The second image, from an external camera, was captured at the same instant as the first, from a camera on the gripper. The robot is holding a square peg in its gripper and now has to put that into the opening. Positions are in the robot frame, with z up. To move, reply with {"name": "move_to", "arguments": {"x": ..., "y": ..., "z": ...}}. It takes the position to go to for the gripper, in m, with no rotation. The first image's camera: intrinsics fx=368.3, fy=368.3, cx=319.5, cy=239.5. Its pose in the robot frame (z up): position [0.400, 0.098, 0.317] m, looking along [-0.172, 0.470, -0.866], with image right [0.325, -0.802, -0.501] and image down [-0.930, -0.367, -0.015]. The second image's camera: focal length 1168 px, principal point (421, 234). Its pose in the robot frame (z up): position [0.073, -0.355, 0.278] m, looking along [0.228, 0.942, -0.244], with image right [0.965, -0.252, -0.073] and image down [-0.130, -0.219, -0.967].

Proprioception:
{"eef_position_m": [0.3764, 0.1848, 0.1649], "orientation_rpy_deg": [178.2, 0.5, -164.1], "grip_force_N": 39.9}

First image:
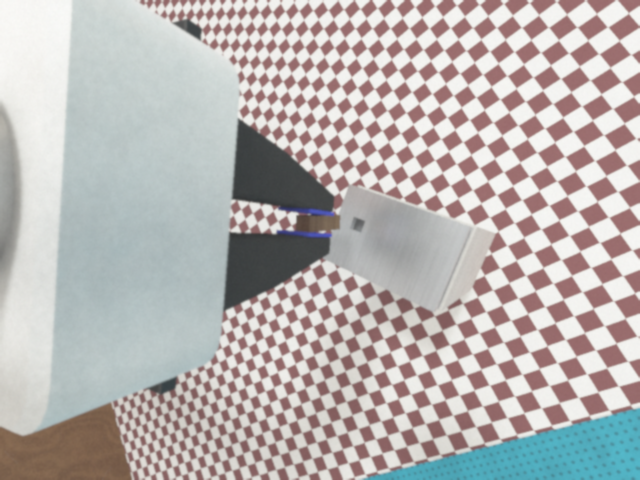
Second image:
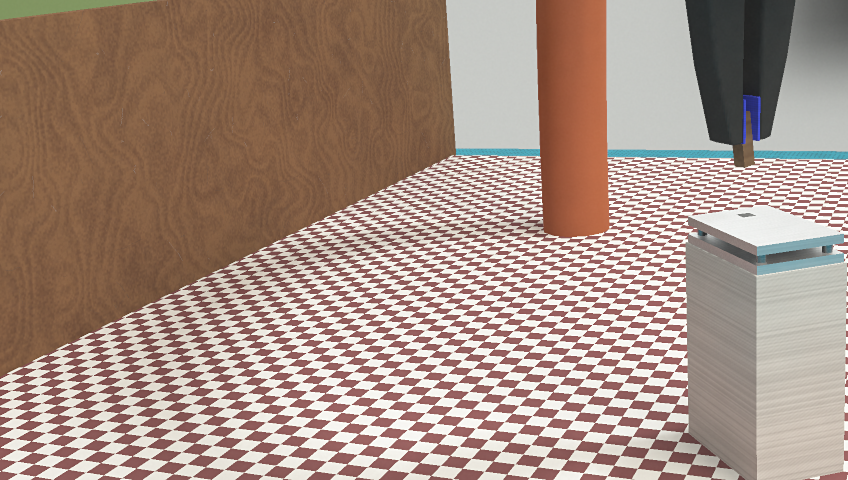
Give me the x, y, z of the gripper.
[0.3764, 0.1848, 0.1649]
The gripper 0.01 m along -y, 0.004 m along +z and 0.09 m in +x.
{"name": "move_to", "arguments": {"x": 0.4664, "y": 0.1748, "z": 0.1689}}
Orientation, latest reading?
[178.2, 0.5, -164.1]
